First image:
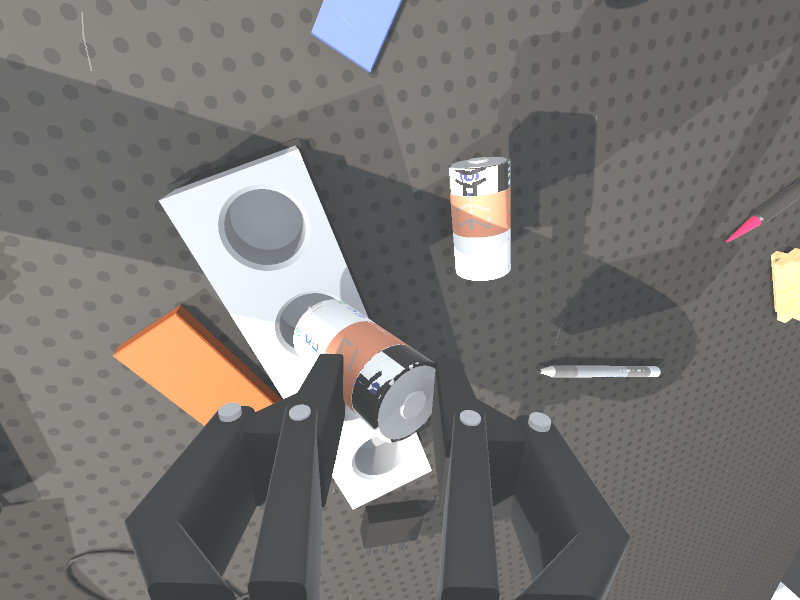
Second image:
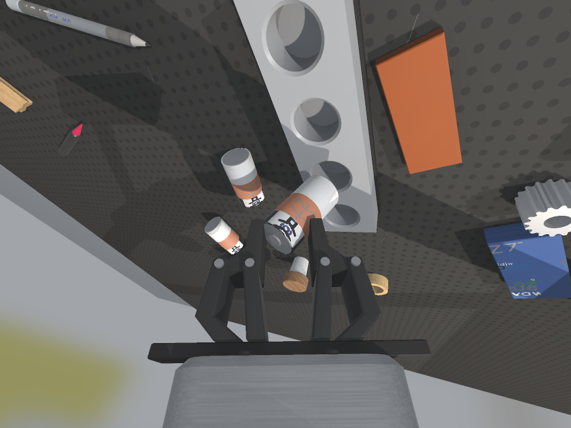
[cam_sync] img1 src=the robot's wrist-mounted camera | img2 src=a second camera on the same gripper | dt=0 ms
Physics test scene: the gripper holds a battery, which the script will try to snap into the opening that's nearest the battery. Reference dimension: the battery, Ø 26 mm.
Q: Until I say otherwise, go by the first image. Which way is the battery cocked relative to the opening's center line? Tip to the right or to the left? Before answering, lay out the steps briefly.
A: Tip at [325, 331]
50 mm back along its center line: [411, 403]
If it were straight, that would be at [347, 422]
The difference has a component of 68.4 px to the right
At about 3.69 px/mm, that's 68.4 / 3.69 = 18.5 mm
Its tail end leans asin(18.5 / 50) = 22° that way, so its tip points to the left
Final answer: Left

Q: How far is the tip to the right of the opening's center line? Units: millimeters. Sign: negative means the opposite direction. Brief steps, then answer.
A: Tip at [325, 331], opening at [314, 325]
Gap along the axis ≈ 11.0 mm
Pushed straight in, it lands at [322, 318]
Its miss has a component of 9.1 px to the right
Scale that way ≈ 2.56 px/mm
Offset = 9.1 / 2.56 = 3.6 mm
Final answer: +3.6

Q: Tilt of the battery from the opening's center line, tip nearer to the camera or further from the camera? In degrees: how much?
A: 3° nearer

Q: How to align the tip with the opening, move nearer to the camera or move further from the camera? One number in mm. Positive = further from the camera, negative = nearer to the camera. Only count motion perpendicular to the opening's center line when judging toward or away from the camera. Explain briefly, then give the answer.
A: The first image: tip at [325, 331], opening at [314, 325]
The second image: tip at [322, 190], opening at [330, 178]
Let g be the gap along the axis, d the offset away from the first image's camera, and s the offset to the right in the first image
s ≈ 3.6 mm
In the first image it looks 3.0 mm out along the axis: 0.47 g + 0.88 d - 0.02 s = 3.0
In the second image it looks 9.8 mm out along the axis: 0.68 g - 0.72 d + 0.14 s = 9.8
Solving: g = 11.1 mm, d = -2.4 mm
Final answer: +2.4
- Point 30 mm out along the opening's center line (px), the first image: [322, 367]
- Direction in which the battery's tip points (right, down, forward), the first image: [-0.62, -0.35, 0.70]
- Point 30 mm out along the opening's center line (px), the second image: [321, 209]
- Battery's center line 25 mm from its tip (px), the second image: [300, 213]
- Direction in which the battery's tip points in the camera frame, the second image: [0.62, -0.61, 0.48]
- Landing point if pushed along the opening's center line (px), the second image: [325, 180]
